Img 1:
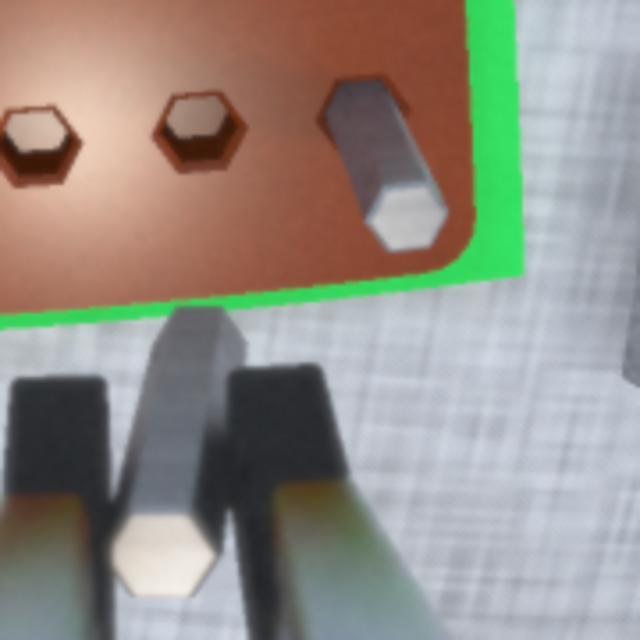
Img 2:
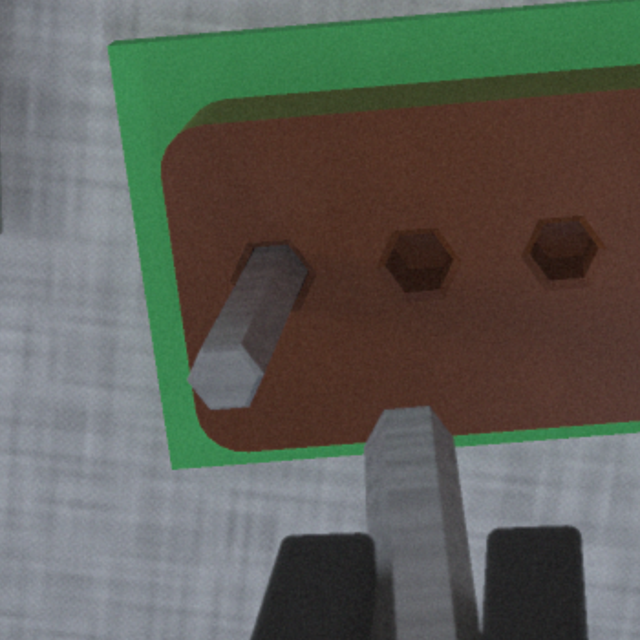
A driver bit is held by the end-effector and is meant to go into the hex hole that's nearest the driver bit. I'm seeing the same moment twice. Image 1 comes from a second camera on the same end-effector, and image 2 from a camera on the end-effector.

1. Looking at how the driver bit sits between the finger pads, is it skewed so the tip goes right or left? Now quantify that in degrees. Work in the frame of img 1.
right, 7°
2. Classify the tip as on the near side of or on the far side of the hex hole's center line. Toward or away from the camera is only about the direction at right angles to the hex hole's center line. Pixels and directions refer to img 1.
far side
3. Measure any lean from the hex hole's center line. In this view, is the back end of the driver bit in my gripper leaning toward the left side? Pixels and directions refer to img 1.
Yes
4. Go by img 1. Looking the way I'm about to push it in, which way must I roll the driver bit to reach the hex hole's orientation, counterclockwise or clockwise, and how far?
Counterclockwise, 3°.
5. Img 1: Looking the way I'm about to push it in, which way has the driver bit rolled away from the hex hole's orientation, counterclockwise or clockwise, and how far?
Clockwise, 3°.
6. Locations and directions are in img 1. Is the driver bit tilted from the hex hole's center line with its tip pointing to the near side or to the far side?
far side
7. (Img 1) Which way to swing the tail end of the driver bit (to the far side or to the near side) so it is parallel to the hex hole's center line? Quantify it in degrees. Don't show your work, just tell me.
far side, 5°
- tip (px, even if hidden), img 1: (200, 342)
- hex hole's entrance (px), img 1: (199, 132)
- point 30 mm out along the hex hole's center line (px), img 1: (220, 254)
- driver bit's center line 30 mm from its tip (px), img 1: (167, 518)
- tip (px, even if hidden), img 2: (408, 440)
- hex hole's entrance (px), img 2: (418, 265)
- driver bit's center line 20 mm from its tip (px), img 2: (421, 595)
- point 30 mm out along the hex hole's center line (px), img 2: (394, 379)
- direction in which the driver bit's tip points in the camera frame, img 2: [-0.12, -0.31, 0.94]
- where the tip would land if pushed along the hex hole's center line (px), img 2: (441, 255)
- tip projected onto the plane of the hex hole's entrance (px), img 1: (173, 144)
